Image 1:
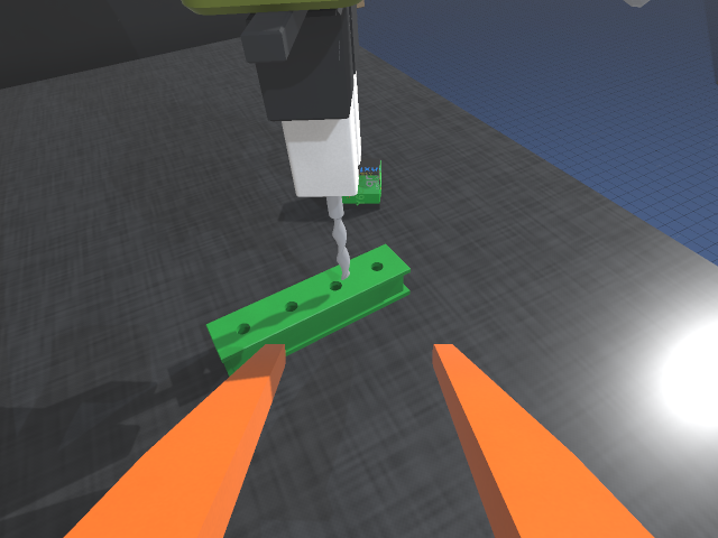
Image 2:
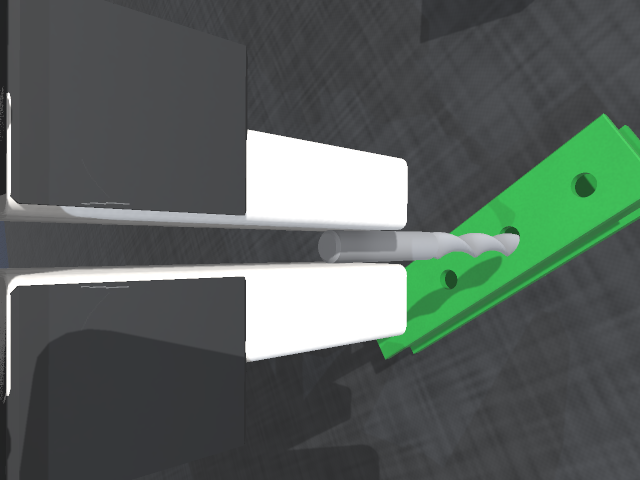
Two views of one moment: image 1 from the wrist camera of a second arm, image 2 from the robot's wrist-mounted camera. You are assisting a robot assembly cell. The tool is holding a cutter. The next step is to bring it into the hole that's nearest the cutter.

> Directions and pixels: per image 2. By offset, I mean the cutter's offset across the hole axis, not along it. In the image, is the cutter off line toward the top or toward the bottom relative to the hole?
Toward the bottom
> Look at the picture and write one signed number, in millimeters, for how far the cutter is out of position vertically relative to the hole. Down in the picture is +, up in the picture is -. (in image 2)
+2.3 mm
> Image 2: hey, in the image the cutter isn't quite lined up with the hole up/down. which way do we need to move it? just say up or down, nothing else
up
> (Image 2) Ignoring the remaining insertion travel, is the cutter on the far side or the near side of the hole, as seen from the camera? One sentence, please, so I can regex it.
It is on the near side.
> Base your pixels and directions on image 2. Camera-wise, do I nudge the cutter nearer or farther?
farther
